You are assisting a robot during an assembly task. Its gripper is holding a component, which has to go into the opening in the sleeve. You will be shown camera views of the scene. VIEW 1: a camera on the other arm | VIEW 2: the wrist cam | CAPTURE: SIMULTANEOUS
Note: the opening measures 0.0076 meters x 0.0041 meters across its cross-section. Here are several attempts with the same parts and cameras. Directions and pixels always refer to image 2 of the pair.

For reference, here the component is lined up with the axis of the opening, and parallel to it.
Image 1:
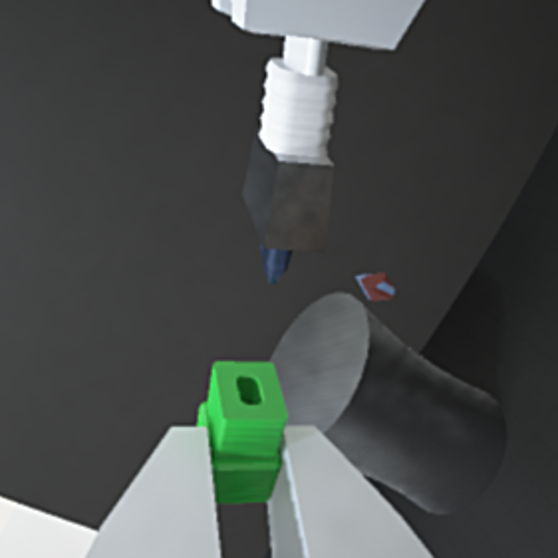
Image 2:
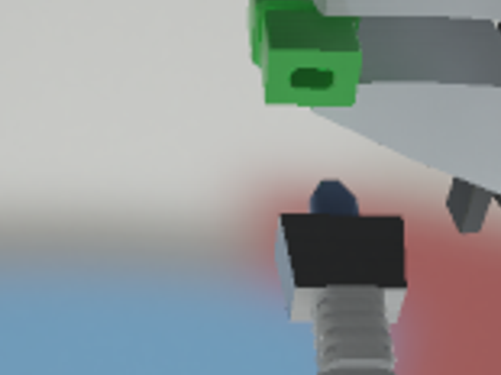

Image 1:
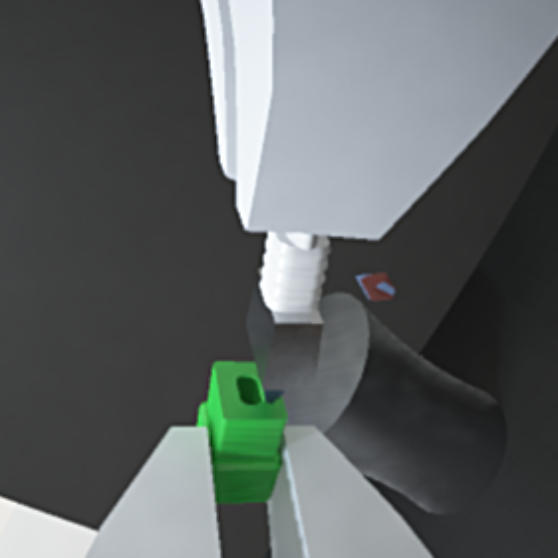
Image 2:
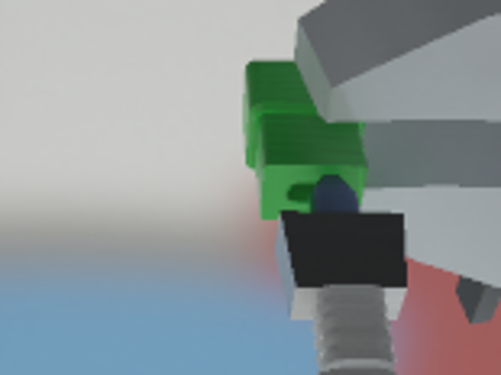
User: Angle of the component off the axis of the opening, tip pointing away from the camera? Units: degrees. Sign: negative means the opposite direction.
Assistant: -1
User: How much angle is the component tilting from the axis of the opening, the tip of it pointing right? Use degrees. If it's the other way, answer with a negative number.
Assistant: 0
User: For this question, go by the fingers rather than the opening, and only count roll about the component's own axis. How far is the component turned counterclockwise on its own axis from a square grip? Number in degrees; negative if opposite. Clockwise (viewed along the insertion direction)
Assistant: 0
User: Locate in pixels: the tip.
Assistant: x=330, y=178
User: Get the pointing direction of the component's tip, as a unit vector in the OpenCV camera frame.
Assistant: [0.01, -0.85, 0.53]
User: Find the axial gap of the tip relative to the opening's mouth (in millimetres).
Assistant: 0.2

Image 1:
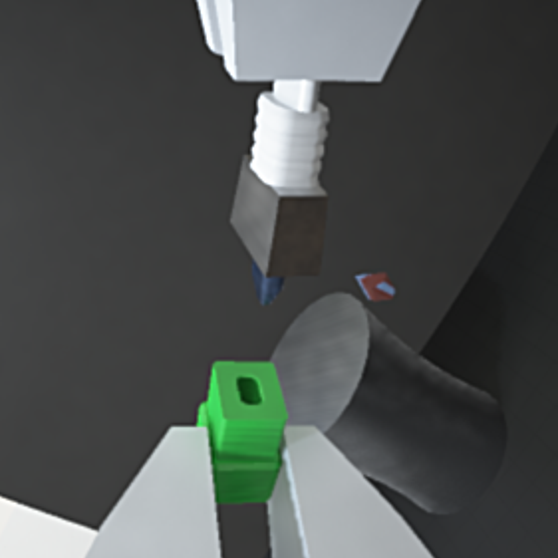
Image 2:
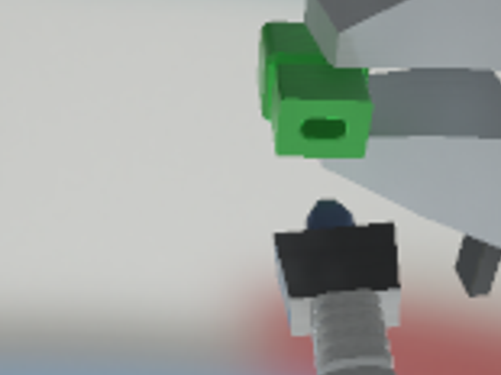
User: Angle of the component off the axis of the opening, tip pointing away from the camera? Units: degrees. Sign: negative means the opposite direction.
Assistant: 0
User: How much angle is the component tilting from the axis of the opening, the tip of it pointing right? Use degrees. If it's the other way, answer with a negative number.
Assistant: 0
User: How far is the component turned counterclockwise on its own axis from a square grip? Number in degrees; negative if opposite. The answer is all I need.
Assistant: +9
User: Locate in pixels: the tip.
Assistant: x=326, y=203
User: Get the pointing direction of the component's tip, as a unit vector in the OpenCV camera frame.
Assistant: [0.01, -0.77, 0.64]
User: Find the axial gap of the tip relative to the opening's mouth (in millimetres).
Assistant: 19.0
